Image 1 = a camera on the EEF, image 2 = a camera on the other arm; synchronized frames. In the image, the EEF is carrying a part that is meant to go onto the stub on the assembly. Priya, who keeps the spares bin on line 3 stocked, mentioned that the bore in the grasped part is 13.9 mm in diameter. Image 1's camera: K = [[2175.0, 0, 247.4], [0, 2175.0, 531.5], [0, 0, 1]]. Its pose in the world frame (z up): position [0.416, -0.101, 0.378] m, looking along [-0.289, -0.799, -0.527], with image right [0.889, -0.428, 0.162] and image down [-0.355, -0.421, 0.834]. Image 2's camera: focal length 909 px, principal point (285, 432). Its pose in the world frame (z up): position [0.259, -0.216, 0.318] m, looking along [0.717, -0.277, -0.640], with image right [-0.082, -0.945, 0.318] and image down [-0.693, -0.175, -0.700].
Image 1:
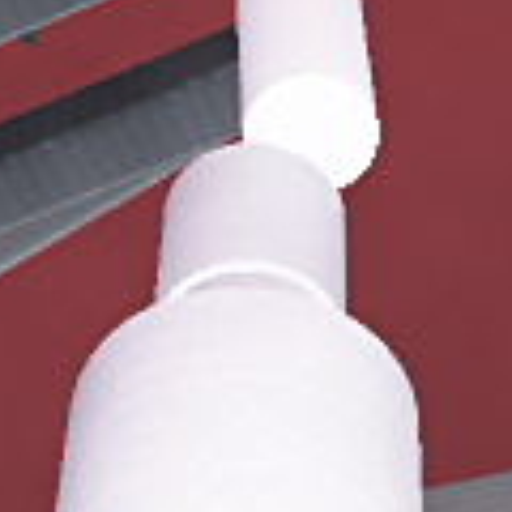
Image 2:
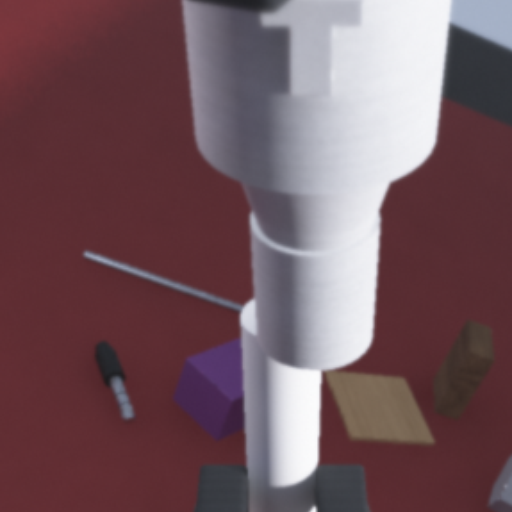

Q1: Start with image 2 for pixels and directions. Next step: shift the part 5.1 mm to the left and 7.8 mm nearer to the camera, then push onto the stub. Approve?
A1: Not yet. That move goes the wrong way. Tilt the part's rear end 3 degrees further from the camera, pivoting on its leading end. Move the part 5.1 mm to the left and 7.8 mm further from the camera. Then slide it straight on.
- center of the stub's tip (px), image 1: (311, 146)
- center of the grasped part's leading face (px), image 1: (254, 219)
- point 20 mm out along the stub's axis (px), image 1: (322, 265)
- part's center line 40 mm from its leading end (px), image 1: (241, 484)
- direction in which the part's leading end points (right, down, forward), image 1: [0.03, -0.66, 0.75]
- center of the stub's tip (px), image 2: (281, 305)
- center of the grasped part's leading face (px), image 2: (314, 333)
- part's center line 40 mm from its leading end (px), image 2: (315, 73)
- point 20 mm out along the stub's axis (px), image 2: (280, 189)
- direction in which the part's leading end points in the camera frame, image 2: [0.02, 0.69, 0.72]
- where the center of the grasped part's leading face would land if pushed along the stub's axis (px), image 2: (313, 336)
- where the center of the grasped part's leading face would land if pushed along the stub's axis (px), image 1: (254, 215)
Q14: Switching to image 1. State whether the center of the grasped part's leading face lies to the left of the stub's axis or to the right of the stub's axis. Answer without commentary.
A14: left
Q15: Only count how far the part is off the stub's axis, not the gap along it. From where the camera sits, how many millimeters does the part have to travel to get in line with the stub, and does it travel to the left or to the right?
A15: 5.9 mm, to the right
